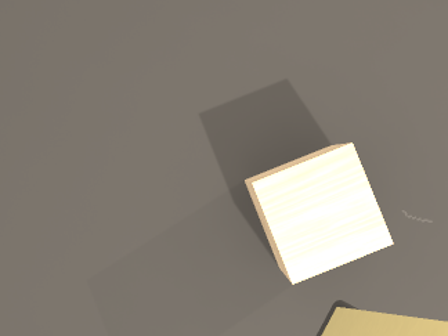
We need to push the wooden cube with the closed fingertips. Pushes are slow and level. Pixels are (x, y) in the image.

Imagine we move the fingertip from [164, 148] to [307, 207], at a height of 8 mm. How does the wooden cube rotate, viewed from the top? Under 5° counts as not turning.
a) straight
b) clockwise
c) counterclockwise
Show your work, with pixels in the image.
In the image, it goes mostly right.
The center of mass is at [313, 209]. Projected to the push's height, it's at [309, 208].
The push's line passes through the center of mass.
Pushing right, through the center of mass, slides it with almost no turn.
Answer: a
